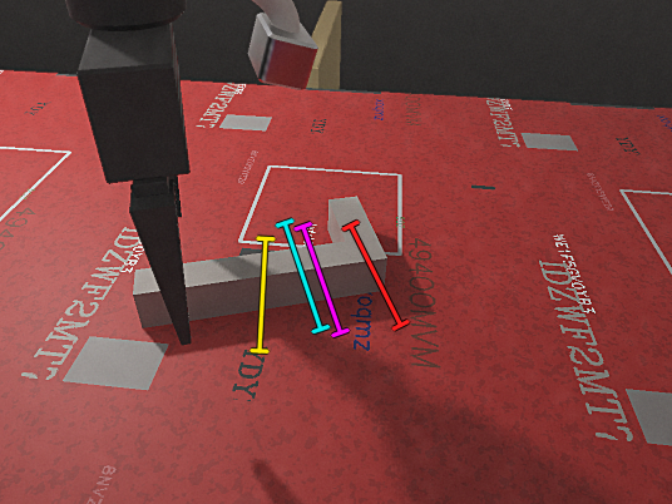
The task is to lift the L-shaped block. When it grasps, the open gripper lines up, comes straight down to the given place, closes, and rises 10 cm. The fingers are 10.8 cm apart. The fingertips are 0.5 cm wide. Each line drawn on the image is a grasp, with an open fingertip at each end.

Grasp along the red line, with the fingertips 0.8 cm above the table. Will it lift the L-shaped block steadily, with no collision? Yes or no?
No
